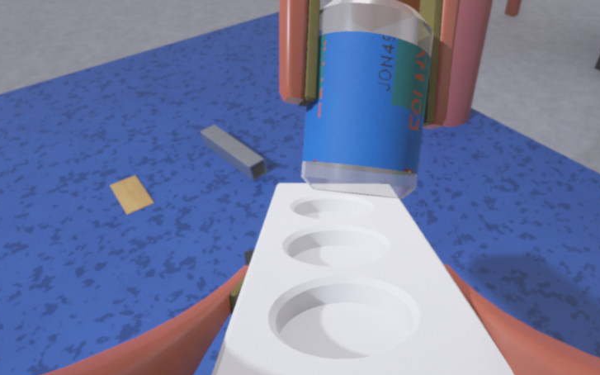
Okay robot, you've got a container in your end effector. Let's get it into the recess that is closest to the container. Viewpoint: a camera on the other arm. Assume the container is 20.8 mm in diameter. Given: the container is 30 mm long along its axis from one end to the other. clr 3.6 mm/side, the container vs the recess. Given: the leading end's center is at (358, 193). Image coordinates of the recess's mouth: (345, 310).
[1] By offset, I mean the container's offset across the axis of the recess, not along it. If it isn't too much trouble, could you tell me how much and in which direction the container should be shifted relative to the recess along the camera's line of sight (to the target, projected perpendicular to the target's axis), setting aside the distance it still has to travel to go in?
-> 1 mm toward the camera

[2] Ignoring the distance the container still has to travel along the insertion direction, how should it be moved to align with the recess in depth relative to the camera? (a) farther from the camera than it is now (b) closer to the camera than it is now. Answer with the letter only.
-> b

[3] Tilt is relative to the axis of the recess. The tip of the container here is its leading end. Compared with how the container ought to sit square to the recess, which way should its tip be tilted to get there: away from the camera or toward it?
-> Away from the camera

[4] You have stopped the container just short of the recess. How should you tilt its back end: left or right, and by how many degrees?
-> Left, 5°

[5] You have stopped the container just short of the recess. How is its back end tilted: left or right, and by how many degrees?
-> Right, 5°
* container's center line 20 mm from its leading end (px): (369, 79)

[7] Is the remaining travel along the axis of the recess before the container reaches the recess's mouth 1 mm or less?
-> no
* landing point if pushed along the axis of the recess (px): (355, 308)
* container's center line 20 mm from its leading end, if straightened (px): (360, 74)
